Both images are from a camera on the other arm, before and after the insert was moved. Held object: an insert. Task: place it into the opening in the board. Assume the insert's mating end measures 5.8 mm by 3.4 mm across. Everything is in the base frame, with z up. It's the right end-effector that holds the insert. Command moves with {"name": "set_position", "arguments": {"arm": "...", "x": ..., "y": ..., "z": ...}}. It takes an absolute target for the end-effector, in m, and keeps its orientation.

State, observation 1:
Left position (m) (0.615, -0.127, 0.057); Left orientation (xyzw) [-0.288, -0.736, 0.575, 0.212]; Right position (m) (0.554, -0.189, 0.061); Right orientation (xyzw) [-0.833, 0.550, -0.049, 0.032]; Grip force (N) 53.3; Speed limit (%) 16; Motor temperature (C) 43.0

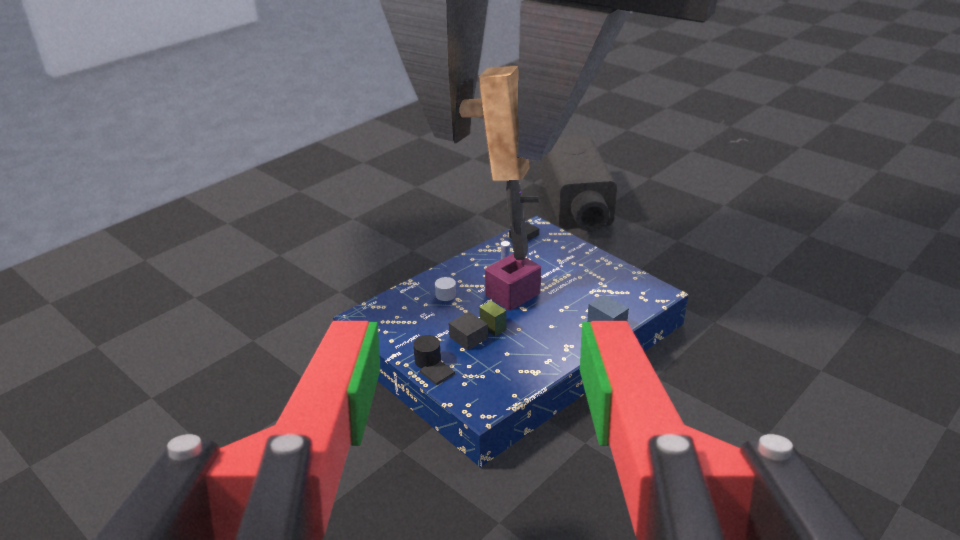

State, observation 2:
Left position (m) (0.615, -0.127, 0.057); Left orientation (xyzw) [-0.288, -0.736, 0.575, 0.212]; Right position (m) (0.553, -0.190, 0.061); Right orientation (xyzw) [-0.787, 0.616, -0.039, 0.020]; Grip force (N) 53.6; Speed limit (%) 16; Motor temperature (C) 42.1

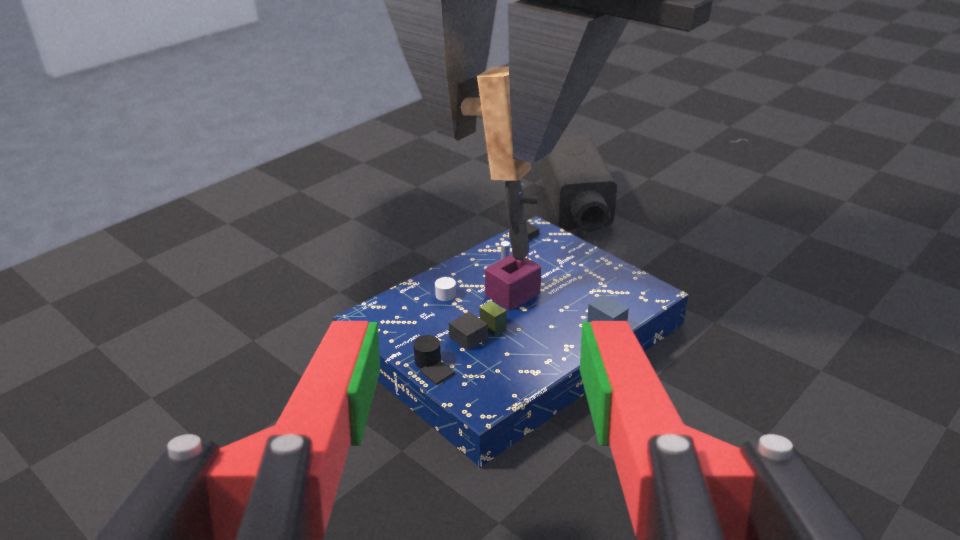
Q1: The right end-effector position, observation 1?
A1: (0.554, -0.189, 0.061)
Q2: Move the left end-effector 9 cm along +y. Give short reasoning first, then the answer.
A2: Now at (0.615, -0.127, 0.057)
Move by (0.000, 0.090, 0.000)
x: 0.615 + 0.000 = 0.615
y: -0.127 + 0.090 = -0.037
z: 0.057 + 0.000 = 0.057
=> {"name": "set_position", "arguments": {"arm": "left", "x": 0.615, "y": -0.037, "z": 0.057}}
